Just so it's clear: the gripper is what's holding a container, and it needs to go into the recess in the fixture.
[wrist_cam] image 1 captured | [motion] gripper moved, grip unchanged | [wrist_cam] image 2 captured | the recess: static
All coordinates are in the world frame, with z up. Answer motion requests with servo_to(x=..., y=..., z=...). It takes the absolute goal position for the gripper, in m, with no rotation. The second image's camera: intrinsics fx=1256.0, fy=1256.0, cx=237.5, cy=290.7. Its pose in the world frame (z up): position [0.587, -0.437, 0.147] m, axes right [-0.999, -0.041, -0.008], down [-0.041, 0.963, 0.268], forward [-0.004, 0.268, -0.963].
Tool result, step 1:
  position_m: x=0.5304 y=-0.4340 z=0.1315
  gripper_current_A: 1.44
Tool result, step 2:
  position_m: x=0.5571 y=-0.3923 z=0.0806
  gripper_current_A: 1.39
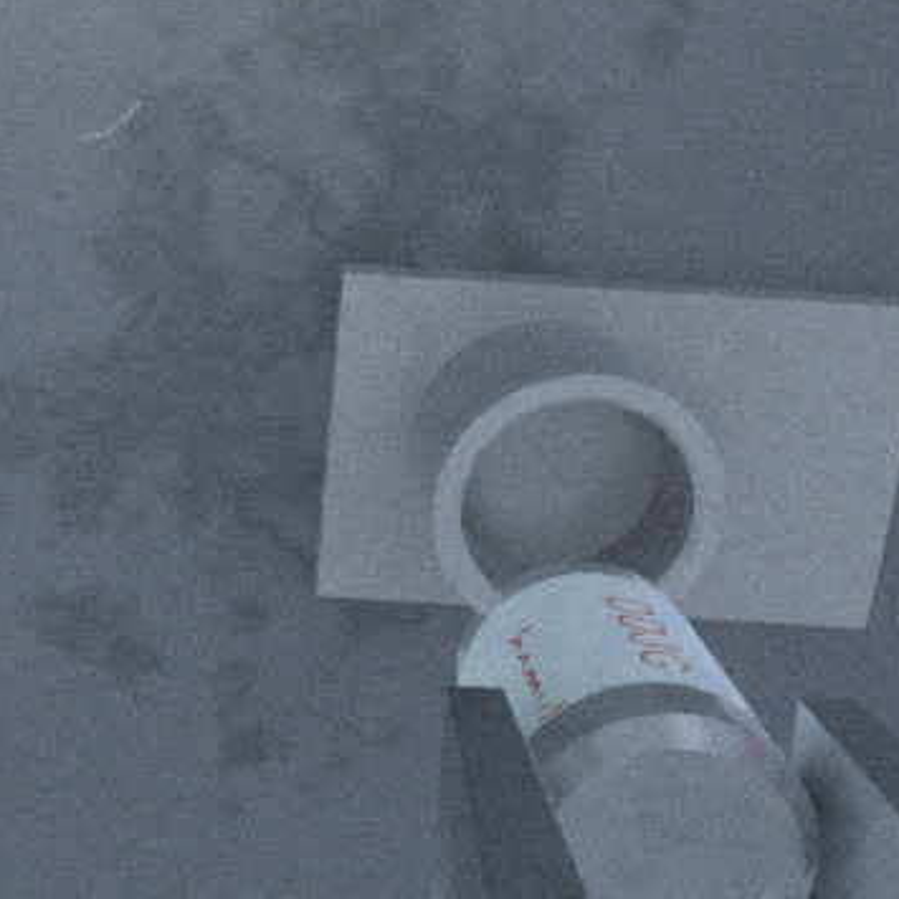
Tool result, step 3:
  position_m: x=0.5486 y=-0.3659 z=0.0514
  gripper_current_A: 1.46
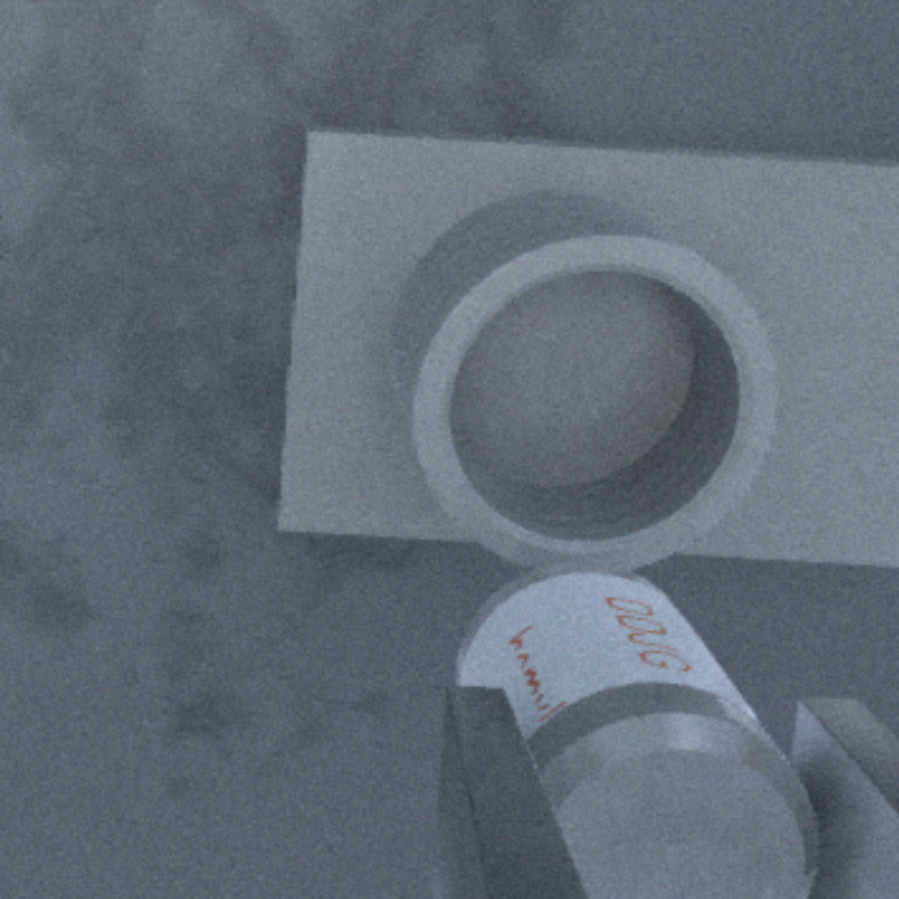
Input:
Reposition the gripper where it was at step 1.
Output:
servo_to(x=0.5304, y=-0.4340, z=0.1315)
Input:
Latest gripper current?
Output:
1.46 A
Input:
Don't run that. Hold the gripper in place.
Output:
servo_to(x=0.5486, y=-0.3659, z=0.0514)
